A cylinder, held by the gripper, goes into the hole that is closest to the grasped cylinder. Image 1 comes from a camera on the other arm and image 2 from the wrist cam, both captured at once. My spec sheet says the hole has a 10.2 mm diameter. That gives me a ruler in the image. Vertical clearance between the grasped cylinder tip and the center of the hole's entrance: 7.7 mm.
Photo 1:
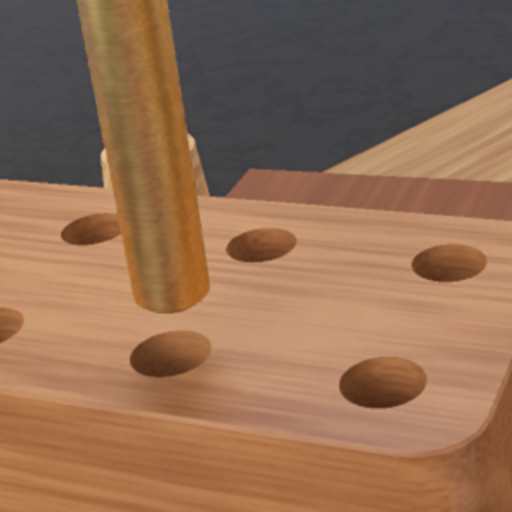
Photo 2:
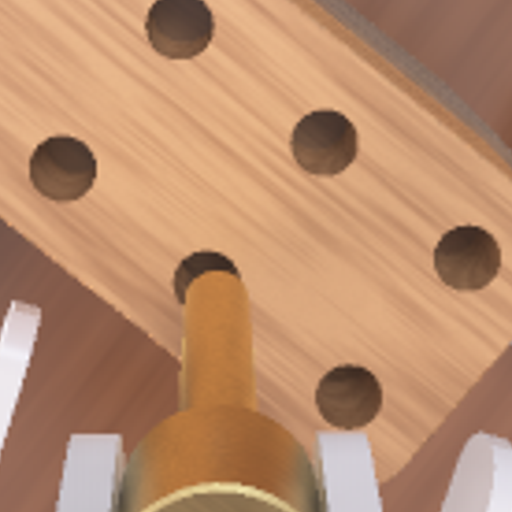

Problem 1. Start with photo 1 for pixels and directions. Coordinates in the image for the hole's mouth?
(170, 353)

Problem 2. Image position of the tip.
(172, 295)

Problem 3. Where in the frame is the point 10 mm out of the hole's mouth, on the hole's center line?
(156, 283)

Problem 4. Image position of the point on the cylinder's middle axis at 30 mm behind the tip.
(133, 64)

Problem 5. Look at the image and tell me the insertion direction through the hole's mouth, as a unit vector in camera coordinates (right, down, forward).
[0.10, 0.89, 0.44]

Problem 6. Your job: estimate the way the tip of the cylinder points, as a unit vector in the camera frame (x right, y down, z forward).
[0.08, 0.88, 0.47]

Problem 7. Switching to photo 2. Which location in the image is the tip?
(217, 300)

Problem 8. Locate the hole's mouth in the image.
(206, 283)

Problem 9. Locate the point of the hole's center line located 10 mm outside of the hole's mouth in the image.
(205, 306)

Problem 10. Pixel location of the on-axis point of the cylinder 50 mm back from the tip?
(218, 478)

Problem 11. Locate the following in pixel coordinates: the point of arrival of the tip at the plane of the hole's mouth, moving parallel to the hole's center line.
(217, 282)

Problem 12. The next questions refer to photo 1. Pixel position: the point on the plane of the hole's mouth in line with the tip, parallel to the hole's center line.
(182, 349)

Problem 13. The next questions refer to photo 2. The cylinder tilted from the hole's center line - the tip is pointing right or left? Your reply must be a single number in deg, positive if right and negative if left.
-1

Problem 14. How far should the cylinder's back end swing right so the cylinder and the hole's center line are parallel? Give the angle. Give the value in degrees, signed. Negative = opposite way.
-1

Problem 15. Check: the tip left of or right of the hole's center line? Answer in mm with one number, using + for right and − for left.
1.6

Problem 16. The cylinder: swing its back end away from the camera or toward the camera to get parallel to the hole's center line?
toward
